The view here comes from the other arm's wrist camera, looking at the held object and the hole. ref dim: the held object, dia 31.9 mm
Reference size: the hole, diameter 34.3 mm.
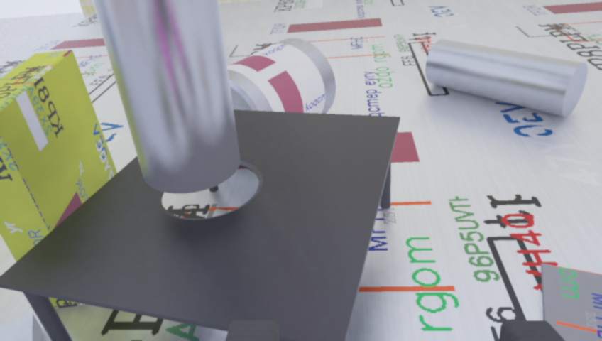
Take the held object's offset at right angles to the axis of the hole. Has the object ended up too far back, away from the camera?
No
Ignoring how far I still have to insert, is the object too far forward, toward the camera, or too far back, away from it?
It's too far forward.
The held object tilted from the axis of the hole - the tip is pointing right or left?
Left
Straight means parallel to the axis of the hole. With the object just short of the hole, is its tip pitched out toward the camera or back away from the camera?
Back away from the camera
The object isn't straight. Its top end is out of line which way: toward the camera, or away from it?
toward
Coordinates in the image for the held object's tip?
[192, 165]
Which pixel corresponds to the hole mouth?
[210, 186]
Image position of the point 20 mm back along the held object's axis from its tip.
[181, 111]
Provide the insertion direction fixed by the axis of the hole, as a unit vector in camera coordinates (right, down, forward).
[0.09, 0.85, 0.53]
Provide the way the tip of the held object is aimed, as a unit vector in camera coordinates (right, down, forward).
[0.04, 0.83, 0.56]
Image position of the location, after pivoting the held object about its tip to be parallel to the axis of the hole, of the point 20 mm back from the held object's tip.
[178, 110]
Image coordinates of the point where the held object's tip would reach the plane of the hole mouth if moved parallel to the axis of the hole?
[199, 192]
